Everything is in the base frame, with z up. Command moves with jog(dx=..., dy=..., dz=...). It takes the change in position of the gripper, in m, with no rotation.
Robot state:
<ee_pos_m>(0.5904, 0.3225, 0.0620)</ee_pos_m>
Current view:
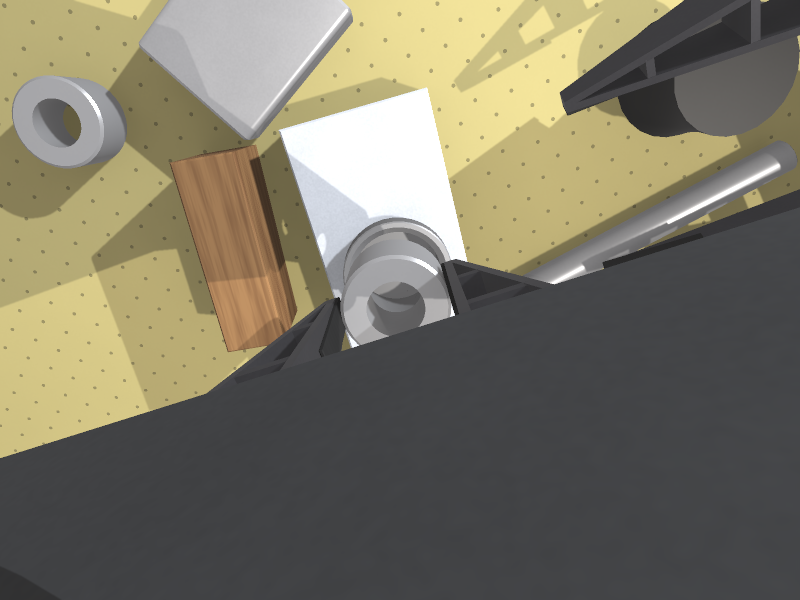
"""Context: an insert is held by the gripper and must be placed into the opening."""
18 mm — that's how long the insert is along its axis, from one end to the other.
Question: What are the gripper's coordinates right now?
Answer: (0.5904, 0.3225, 0.0620)
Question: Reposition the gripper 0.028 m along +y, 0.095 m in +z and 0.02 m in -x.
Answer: jog(dx=-0.0200, dy=0.0280, dz=0.0950)
